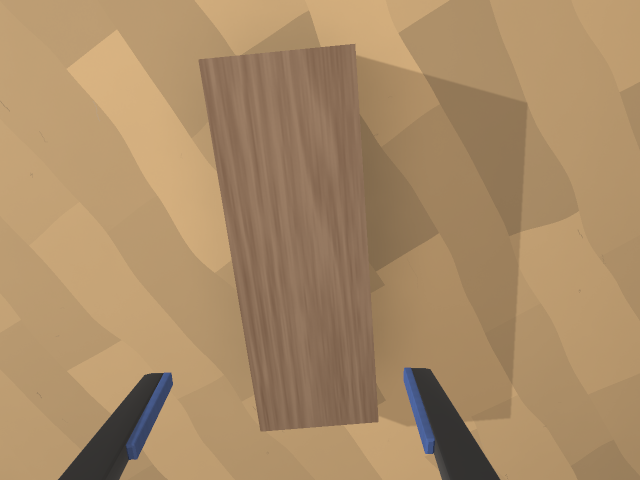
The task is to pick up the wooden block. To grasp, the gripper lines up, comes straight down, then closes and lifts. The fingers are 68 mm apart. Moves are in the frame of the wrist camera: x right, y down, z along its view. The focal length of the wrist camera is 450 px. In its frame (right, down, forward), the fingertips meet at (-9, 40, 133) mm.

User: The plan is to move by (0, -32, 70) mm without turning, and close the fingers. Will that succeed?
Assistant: Yes.

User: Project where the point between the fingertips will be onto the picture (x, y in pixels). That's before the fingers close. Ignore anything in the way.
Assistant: (299, 257)

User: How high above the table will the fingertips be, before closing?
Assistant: 44 mm

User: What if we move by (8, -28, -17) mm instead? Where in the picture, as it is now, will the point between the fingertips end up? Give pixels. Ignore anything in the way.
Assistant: (312, 284)
